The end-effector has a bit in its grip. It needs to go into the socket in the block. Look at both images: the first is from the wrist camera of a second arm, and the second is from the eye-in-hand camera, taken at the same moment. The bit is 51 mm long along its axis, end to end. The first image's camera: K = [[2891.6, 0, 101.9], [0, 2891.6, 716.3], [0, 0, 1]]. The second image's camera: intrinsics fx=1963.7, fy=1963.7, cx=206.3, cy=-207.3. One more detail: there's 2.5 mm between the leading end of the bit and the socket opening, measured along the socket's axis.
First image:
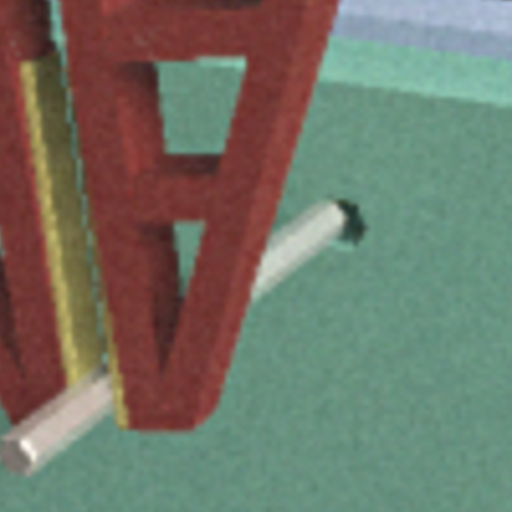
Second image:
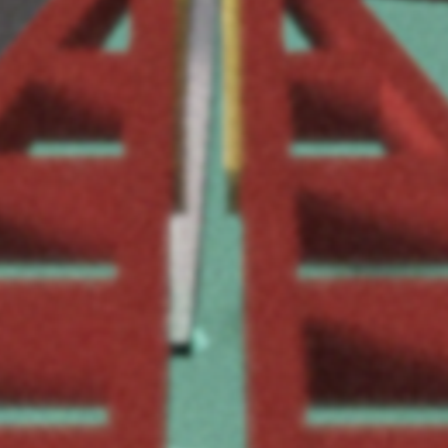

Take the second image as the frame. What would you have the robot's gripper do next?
Swing the bit's tail end 3° left, pivoting on its tip. Roll it 9° clockwise, as seen from its tail end. Move the bit 0.14 cm away from the camera. Then slide it straight in.
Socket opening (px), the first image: (340, 224)
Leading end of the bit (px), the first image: (328, 218)
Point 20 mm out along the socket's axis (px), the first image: (245, 310)
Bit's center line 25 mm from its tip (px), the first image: (188, 325)
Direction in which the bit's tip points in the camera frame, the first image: [0.48, -0.45, 0.75]
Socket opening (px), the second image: (180, 340)
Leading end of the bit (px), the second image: (178, 330)
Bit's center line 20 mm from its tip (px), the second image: (192, 148)
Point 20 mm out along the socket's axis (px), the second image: (180, 159)
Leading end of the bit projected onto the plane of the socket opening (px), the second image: (178, 352)
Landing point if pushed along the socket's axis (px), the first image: (340, 208)
